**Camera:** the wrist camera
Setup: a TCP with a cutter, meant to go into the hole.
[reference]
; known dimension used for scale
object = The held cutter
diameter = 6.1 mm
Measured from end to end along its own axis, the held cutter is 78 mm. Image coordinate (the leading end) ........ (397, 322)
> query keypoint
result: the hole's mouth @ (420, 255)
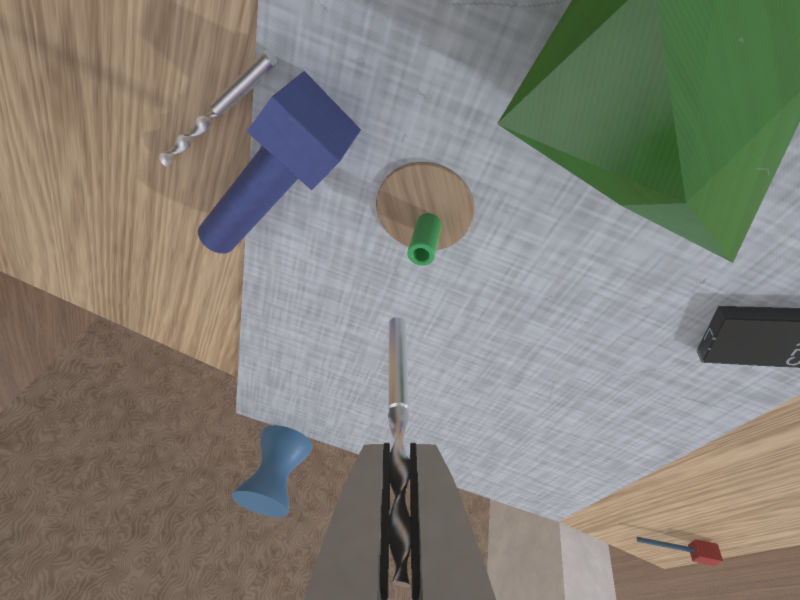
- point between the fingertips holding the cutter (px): (399, 452)
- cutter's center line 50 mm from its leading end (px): (399, 459)
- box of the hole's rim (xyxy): [412, 248, 428, 261]
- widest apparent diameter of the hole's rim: 16 px
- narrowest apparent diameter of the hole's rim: 13 px
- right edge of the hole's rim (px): (428, 257)
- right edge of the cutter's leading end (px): (403, 322)
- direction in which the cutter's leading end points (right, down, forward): [-0.02, -0.69, 0.72]
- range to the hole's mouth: 17.5 cm
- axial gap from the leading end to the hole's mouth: 38.0 mm
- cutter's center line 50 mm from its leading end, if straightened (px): (360, 455)
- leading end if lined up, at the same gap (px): (403, 320)
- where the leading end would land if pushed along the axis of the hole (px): (415, 257)
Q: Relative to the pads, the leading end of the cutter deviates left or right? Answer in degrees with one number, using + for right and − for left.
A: -1
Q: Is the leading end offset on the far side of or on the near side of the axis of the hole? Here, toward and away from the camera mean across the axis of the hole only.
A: far side
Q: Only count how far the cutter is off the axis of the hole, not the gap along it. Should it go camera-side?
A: Yes.
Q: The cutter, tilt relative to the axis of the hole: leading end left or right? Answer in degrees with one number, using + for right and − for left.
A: -12
